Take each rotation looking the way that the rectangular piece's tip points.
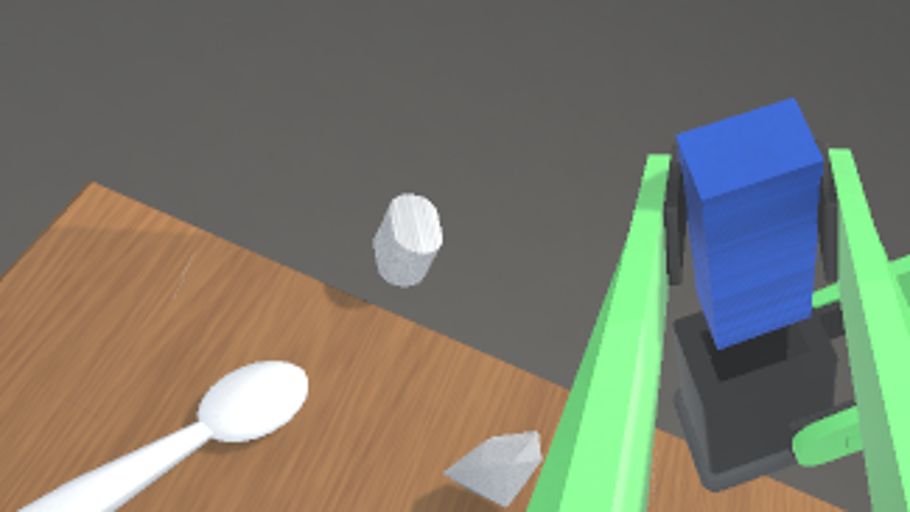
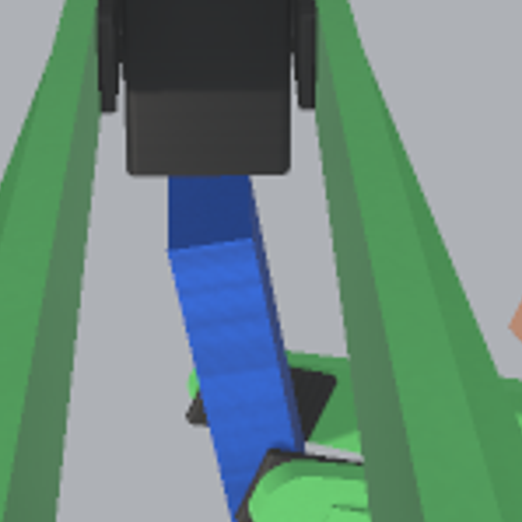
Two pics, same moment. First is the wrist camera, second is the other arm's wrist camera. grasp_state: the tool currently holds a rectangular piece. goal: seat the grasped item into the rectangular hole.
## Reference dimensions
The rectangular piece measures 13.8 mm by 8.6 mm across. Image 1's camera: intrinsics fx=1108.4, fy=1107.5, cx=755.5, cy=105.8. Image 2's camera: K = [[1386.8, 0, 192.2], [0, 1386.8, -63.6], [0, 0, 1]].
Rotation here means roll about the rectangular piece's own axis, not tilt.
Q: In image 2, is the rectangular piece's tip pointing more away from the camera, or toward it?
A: Toward
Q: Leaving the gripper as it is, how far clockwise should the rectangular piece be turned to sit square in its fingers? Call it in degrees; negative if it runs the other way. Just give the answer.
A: 19
